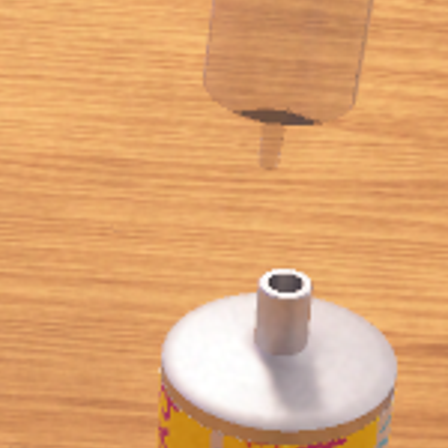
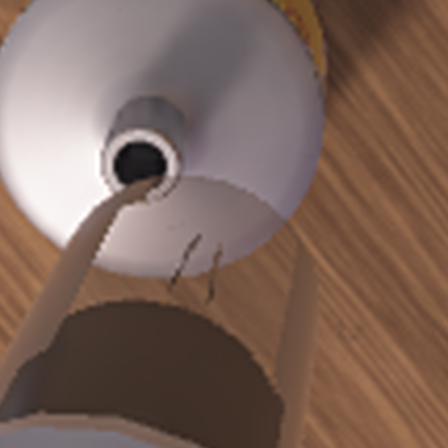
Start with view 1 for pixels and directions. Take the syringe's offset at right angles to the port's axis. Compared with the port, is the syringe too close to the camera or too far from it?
Too close
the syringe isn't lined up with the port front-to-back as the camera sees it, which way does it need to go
back, away from the camera
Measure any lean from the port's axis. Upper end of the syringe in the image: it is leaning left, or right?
right
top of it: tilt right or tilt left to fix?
left
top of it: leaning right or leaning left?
right
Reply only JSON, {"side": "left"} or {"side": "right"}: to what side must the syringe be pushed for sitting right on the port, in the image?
{"side": "right"}
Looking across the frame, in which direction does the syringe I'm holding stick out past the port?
To the left.
